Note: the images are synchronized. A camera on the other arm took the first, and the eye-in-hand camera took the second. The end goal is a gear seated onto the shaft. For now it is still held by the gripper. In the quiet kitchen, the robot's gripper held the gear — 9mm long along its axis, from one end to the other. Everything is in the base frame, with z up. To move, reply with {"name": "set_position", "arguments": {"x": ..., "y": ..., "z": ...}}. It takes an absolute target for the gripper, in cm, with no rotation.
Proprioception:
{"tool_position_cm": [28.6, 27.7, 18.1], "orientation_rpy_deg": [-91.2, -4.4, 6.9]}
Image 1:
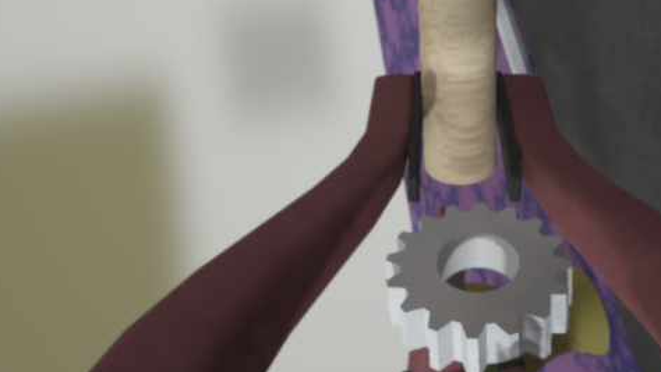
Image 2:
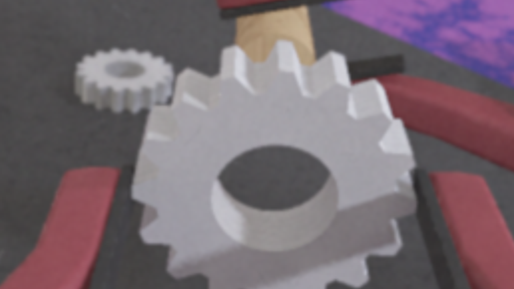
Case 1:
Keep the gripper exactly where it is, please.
{"name": "set_position", "arguments": {"x": 28.6, "y": 27.7, "z": 18.1}}
